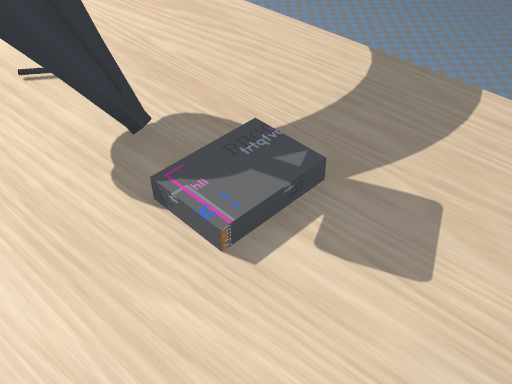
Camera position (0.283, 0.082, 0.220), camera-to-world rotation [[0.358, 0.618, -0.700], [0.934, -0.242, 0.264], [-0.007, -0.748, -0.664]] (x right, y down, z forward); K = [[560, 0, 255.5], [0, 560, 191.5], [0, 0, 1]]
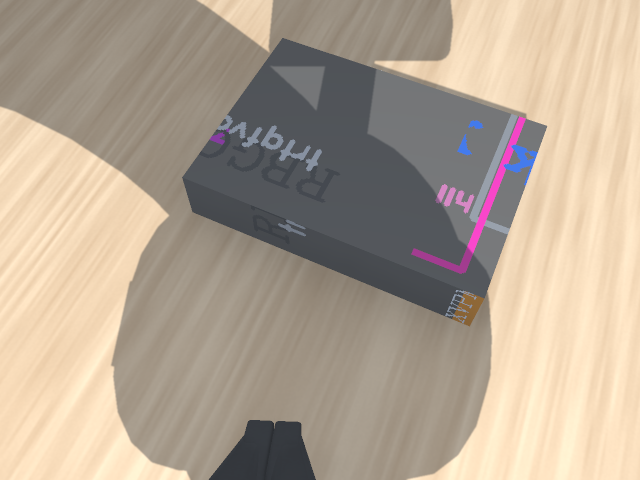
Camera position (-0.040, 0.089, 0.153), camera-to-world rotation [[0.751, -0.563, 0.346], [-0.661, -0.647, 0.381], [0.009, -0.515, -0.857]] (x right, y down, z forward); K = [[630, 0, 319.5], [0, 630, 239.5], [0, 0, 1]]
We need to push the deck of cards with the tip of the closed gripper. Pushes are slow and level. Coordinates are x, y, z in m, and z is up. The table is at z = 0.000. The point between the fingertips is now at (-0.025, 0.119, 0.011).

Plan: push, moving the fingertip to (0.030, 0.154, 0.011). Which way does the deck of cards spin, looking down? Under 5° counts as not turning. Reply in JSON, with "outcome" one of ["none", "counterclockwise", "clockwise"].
{"outcome": "none"}
